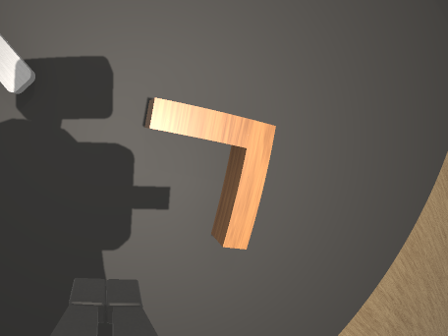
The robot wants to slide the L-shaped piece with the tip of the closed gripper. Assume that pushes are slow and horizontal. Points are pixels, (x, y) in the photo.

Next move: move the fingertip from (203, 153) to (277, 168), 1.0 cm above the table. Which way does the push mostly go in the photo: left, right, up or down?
right

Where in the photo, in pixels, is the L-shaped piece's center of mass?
(224, 158)

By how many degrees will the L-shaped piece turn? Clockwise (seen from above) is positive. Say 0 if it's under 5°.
0
